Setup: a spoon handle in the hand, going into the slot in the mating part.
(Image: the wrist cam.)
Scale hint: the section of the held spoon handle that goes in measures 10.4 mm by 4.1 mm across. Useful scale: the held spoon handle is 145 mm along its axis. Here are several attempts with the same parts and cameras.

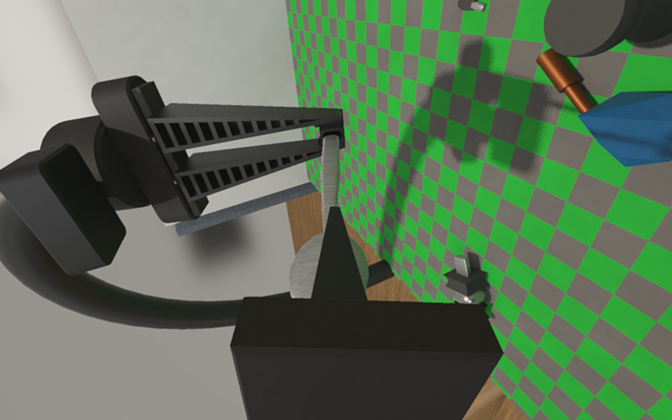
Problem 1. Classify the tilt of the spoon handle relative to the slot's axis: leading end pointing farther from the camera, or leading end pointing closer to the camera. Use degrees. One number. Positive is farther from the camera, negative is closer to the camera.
0

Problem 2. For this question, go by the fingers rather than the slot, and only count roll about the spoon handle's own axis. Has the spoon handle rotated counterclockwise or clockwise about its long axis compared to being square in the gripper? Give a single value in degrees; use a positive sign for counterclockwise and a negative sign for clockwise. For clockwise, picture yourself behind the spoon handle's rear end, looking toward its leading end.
9

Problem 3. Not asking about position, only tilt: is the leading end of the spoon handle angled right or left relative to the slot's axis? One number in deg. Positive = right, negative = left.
0

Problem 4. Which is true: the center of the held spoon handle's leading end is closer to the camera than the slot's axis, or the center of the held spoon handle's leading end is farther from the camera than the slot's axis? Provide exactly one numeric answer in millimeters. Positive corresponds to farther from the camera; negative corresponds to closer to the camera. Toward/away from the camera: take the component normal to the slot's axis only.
0
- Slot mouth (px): [332, 136]
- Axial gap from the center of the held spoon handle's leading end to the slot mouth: 1 mm

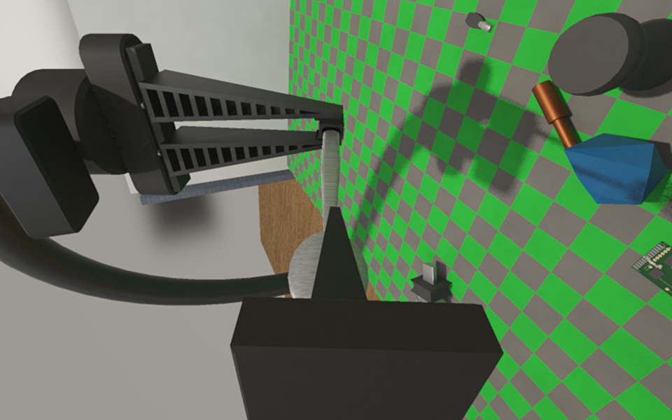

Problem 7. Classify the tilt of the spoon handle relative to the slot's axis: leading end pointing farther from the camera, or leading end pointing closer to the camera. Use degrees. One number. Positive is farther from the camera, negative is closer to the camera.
0

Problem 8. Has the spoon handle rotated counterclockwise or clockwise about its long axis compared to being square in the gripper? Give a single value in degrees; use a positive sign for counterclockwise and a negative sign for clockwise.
0

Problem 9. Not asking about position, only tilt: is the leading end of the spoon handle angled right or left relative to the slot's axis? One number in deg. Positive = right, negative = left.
0

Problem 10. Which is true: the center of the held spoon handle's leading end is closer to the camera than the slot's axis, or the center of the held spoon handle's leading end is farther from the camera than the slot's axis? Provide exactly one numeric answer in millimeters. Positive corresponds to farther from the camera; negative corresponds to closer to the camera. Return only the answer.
0
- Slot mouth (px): [331, 131]
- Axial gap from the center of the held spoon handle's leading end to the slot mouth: 0 mm

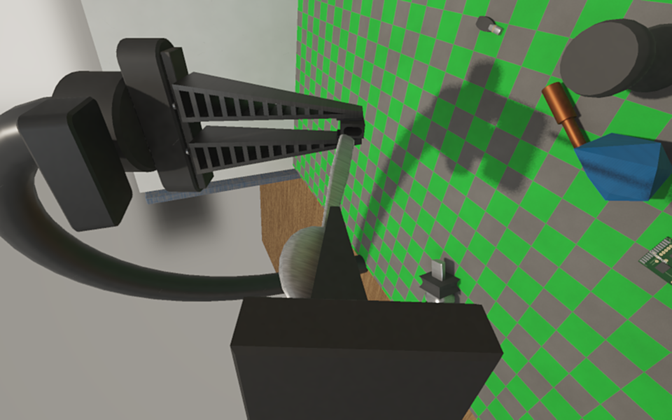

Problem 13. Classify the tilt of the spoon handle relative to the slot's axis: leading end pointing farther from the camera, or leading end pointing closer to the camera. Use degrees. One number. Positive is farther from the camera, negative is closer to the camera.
3

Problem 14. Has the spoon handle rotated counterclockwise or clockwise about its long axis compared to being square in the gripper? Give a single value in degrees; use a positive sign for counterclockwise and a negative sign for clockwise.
-21

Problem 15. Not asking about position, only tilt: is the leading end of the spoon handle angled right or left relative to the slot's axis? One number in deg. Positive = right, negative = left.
6

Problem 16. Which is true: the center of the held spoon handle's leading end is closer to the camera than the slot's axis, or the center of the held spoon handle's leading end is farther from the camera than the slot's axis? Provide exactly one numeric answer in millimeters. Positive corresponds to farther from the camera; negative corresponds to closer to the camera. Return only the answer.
-1
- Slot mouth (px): [352, 131]
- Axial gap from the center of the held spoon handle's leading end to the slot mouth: 11 mm

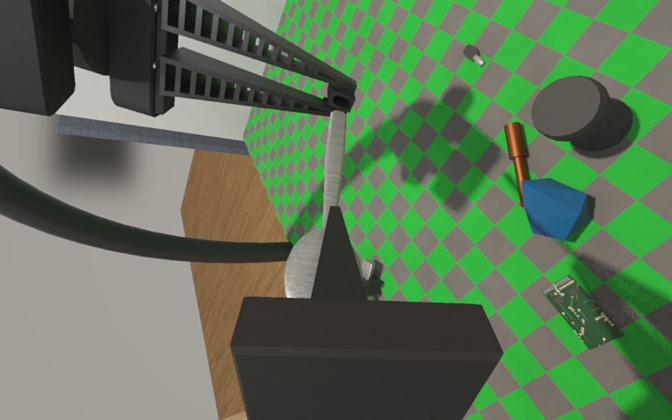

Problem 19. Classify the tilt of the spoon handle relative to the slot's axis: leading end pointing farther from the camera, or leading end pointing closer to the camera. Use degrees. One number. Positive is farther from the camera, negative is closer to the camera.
-6

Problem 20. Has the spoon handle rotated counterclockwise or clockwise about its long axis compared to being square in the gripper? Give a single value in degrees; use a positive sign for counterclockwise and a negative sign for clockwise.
-8

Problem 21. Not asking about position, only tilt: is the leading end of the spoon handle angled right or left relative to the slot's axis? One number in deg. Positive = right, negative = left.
5

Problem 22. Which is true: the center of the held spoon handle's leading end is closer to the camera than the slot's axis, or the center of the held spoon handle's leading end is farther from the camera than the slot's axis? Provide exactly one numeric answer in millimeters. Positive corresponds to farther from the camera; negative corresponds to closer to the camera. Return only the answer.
1
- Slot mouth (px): [341, 102]
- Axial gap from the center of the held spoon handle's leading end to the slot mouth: 18 mm

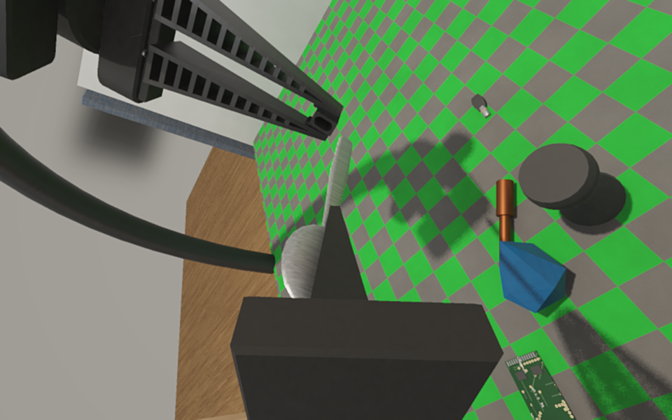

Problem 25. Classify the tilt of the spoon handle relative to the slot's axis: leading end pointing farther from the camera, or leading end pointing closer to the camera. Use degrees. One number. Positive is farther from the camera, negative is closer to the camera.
0

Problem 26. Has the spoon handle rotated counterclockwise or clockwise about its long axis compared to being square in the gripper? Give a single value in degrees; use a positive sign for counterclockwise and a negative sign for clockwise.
-27

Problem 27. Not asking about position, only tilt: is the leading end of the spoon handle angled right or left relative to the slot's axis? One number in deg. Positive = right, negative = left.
0

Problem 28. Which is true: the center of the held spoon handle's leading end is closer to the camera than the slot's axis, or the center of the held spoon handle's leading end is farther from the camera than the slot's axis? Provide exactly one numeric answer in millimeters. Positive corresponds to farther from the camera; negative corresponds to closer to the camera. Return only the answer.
5
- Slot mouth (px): [323, 123]
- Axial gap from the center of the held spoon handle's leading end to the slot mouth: 1 mm

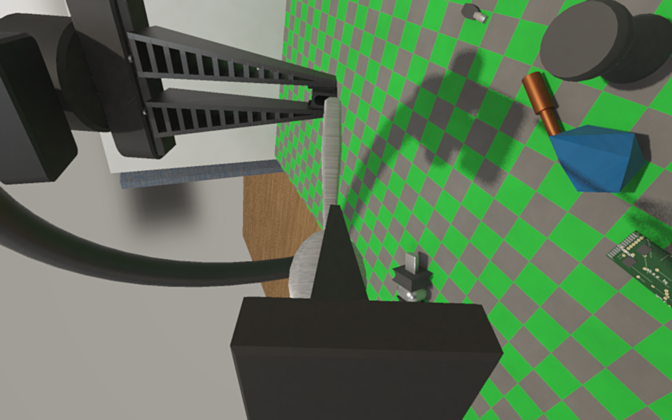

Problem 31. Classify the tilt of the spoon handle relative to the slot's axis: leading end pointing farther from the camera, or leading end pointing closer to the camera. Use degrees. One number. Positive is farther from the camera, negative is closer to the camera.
-12

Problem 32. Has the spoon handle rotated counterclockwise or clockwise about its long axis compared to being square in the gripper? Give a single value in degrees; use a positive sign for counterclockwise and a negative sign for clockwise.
0

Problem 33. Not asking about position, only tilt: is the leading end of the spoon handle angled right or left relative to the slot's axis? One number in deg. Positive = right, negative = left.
1

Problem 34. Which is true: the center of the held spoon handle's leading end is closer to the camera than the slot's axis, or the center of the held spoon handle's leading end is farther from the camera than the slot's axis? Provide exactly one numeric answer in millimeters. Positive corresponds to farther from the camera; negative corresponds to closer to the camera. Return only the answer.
-5
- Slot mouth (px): [324, 100]
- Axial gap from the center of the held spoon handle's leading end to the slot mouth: 12 mm

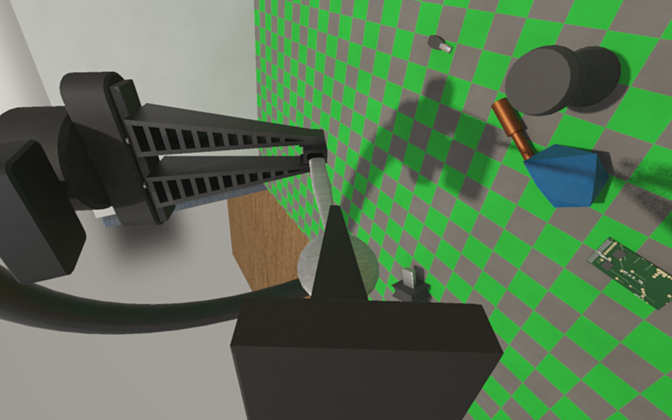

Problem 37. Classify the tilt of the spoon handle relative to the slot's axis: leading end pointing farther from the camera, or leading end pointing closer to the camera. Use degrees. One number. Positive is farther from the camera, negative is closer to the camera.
9

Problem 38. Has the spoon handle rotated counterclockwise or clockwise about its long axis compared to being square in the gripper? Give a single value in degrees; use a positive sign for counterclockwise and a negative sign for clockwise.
6

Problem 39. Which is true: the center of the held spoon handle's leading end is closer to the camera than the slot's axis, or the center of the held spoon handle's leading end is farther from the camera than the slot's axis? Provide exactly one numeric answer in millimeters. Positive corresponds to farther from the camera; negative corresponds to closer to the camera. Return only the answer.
0
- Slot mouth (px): [315, 157]
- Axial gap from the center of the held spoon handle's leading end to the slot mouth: 4 mm

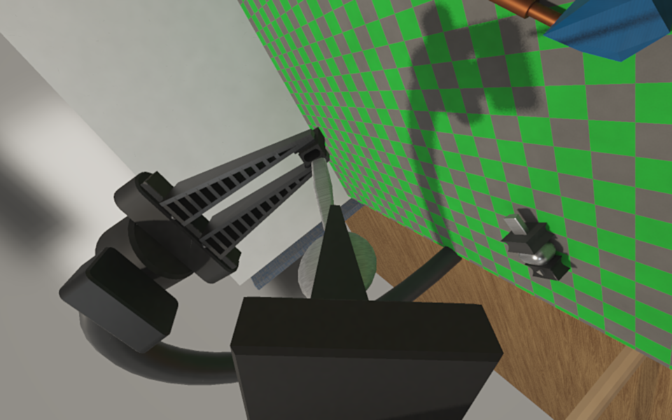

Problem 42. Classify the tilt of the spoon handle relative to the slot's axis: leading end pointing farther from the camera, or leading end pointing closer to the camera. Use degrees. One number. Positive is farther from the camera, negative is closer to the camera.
6

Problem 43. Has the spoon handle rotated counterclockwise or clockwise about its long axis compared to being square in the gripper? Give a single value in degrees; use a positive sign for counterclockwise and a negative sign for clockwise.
18

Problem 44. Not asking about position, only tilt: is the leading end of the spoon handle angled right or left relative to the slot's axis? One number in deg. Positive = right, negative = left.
-3

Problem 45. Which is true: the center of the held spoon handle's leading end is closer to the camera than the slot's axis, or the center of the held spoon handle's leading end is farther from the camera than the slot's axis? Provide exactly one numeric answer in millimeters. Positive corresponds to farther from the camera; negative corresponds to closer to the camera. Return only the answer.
1
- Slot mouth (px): [312, 155]
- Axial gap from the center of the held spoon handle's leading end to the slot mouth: 7 mm
